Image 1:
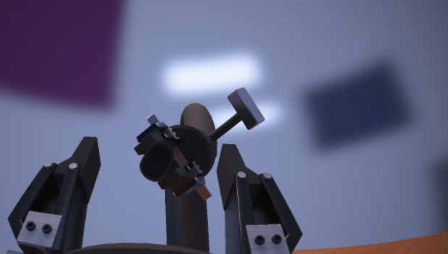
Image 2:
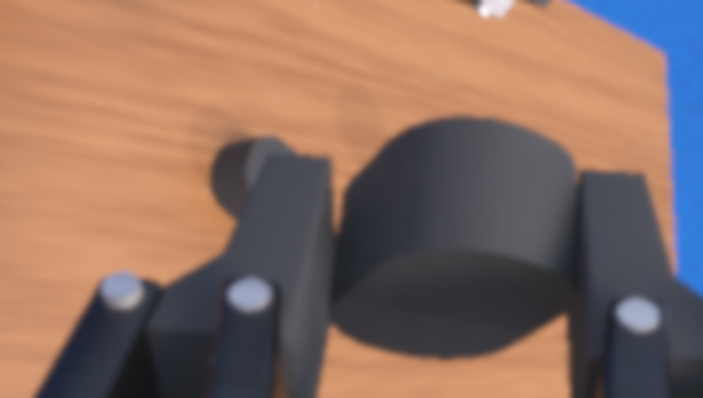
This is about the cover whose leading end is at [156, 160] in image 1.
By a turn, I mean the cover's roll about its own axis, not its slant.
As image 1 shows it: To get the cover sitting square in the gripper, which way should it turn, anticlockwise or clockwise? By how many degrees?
clockwise, 28.3°

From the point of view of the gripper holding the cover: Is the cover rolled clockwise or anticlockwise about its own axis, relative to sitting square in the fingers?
clockwise

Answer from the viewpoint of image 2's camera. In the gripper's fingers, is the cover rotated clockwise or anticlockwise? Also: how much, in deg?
clockwise, 28.3°

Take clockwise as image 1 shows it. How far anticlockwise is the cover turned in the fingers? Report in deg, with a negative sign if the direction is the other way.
+28.3
